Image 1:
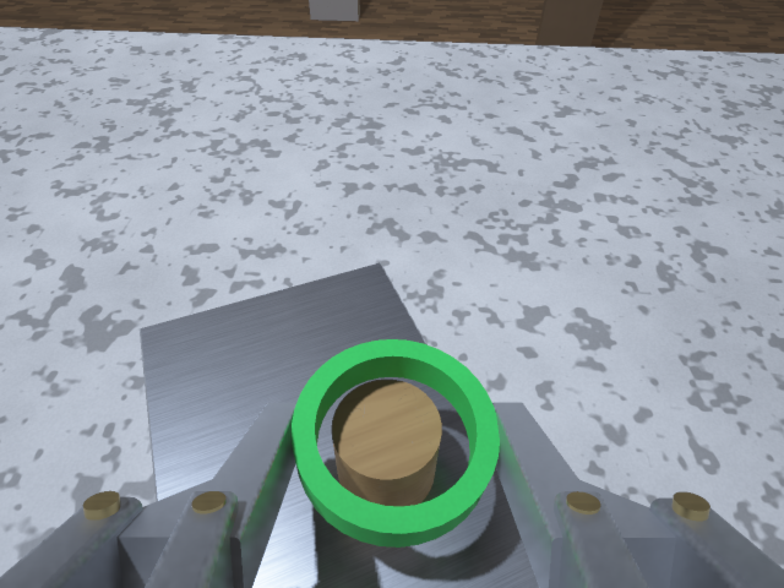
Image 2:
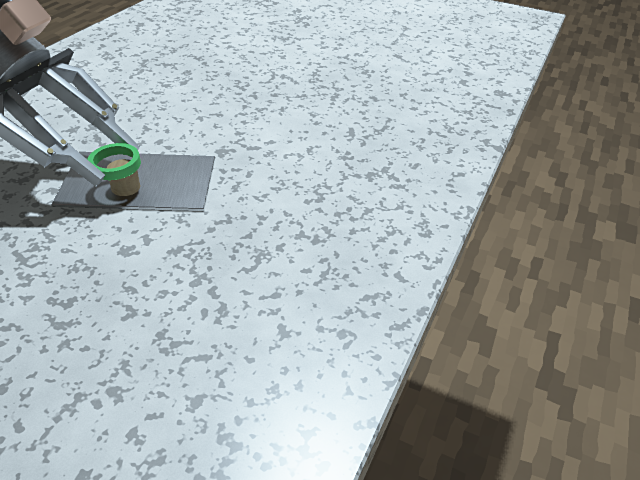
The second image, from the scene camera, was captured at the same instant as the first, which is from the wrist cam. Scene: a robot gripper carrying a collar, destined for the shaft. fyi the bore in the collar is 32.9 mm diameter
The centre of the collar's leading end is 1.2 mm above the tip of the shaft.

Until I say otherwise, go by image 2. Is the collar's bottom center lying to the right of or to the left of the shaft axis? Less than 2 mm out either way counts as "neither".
left
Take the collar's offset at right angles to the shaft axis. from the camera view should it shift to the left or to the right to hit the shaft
to the right
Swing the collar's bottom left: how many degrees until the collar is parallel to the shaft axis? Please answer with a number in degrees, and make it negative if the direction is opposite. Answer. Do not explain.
3
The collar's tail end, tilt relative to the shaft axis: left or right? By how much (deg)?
3° left
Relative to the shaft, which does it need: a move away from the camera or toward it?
toward
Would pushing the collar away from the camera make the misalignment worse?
Yes
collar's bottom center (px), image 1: [393, 442]
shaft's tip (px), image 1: [386, 425]
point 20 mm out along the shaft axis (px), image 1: [386, 375]
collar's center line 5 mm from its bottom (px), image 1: [395, 432]
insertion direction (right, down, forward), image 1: [-0.01, 0.68, 0.73]
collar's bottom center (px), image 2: [115, 165]
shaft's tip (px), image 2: [121, 167]
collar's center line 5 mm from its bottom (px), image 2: [114, 160]
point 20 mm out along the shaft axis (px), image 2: [117, 147]
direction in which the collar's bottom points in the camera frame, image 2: [0.00, 0.74, 0.67]
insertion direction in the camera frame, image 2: [-0.05, 0.76, 0.65]
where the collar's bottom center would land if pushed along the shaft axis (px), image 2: [115, 166]
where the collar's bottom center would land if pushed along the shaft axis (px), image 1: [393, 445]
